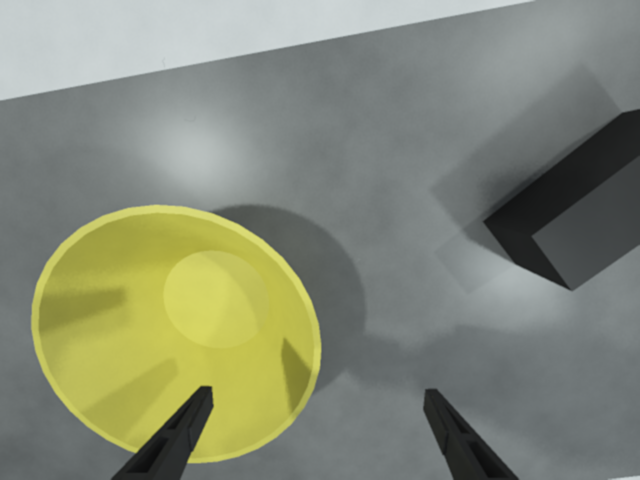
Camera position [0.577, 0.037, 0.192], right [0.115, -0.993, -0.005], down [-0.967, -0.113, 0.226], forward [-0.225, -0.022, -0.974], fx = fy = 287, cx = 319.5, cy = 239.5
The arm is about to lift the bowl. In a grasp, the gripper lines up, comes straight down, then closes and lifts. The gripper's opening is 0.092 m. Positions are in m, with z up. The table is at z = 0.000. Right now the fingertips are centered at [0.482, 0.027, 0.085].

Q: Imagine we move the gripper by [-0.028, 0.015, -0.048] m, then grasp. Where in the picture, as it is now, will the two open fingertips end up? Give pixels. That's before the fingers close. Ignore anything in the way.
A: [215, 372] and [363, 374]

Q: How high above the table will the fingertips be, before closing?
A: 0.037 m

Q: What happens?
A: It swings in the fingers, since they grip too far from its center of mass.

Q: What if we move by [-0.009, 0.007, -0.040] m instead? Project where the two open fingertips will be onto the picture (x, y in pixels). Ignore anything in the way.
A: [225, 356] and [385, 358]
